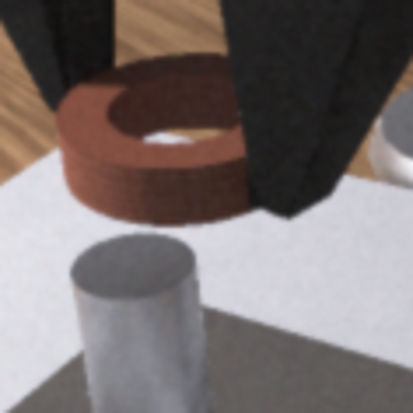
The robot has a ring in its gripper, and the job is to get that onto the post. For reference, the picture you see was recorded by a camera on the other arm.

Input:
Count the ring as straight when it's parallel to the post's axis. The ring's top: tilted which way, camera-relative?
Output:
Toward the camera.
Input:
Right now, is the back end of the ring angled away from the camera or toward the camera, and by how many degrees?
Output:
Toward the camera, 2 degrees
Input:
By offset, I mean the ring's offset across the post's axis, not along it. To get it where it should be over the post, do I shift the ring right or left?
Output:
left
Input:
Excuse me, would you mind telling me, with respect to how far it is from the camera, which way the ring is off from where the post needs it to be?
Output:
Too far from the camera
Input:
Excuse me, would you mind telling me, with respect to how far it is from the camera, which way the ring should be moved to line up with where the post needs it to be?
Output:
Nearer the camera
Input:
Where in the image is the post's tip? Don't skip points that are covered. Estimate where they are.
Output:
(133, 265)
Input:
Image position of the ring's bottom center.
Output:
(186, 163)
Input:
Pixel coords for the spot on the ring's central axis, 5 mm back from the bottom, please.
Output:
(183, 122)
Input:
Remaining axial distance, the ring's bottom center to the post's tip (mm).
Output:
10.7 mm
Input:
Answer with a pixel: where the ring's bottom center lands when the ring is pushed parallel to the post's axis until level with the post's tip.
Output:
(195, 247)
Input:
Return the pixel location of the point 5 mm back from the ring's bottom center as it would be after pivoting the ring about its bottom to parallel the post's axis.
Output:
(182, 122)
